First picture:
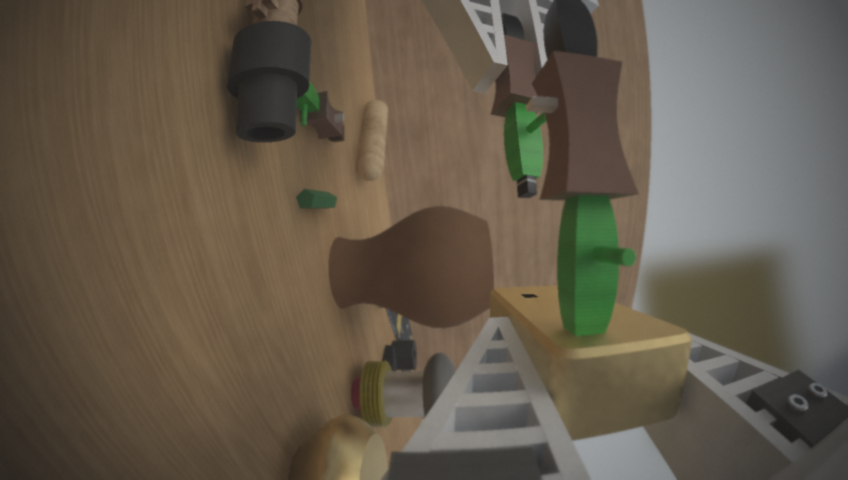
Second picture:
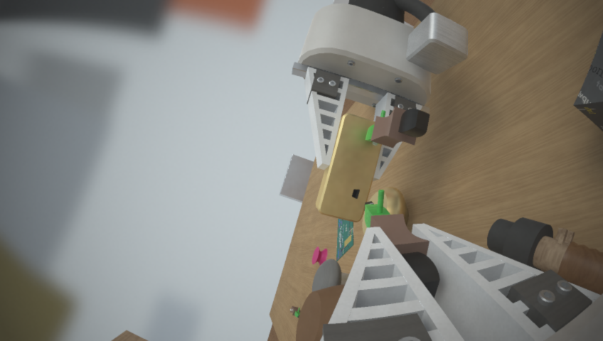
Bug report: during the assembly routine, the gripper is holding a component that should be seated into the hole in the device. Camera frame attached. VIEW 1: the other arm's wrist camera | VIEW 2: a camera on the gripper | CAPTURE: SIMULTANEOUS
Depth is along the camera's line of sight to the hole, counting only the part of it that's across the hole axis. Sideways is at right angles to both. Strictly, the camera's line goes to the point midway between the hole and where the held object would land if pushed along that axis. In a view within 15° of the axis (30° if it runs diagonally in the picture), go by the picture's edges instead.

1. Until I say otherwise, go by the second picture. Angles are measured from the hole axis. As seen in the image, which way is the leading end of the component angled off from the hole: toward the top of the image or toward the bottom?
top
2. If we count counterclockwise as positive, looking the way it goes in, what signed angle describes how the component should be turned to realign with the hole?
-16°
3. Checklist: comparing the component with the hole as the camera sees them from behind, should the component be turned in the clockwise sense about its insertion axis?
Yes
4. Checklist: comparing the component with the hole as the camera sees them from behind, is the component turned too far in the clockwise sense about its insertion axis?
No
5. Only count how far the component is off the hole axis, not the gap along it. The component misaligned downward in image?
Yes
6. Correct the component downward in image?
No
